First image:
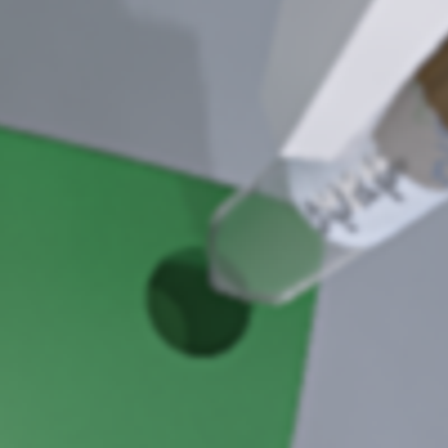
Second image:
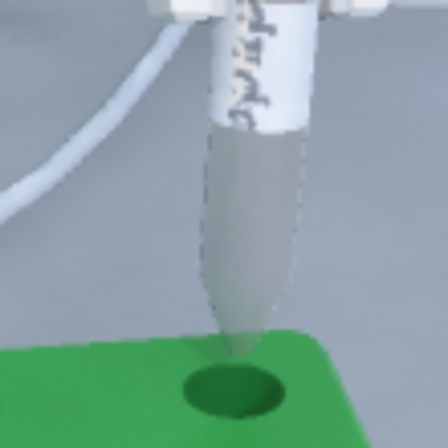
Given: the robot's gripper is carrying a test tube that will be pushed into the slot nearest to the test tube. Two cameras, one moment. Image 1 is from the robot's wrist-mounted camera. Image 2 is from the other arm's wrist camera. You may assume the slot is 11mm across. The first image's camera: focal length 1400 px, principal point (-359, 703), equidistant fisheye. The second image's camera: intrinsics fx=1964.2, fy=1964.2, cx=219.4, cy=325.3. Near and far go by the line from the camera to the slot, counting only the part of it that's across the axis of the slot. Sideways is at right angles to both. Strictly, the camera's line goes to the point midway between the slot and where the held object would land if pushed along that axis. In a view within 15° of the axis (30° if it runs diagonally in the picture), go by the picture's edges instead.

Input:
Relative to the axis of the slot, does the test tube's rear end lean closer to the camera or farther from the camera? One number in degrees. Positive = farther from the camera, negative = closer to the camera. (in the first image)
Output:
9
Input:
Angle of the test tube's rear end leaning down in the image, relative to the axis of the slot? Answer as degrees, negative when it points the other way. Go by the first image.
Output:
-4
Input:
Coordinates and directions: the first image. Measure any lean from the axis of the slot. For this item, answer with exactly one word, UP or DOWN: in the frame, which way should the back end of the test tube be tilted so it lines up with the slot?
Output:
DOWN
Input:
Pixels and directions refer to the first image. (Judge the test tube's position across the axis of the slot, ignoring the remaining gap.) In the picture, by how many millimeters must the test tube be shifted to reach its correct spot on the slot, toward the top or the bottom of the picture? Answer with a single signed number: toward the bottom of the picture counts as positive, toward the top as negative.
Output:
+1.0 mm
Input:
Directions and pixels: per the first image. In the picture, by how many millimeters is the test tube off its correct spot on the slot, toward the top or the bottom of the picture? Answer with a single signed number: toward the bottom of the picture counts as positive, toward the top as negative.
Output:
-1.0 mm
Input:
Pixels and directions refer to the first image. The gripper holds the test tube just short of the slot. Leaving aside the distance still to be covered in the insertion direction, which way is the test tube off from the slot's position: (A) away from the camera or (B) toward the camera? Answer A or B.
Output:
A
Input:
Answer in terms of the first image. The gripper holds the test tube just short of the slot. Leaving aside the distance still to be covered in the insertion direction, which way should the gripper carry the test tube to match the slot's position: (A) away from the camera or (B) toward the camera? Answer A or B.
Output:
B
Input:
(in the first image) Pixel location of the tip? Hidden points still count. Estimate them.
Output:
(221, 277)
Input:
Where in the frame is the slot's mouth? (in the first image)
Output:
(199, 302)
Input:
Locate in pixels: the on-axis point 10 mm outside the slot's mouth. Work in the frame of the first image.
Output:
(230, 286)
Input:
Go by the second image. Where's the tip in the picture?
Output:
(239, 352)
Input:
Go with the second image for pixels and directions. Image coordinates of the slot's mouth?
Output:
(233, 390)
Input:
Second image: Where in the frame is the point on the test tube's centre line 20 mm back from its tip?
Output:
(253, 171)
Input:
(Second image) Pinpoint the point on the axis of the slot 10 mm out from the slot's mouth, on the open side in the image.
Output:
(237, 309)
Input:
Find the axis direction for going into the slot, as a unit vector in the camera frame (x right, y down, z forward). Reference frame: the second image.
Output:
[-0.03, 0.86, 0.50]
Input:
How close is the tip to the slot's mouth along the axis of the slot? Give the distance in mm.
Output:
3.4 mm
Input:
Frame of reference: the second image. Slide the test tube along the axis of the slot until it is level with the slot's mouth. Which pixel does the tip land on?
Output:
(237, 379)
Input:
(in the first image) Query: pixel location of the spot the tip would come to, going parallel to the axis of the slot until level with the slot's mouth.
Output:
(211, 283)
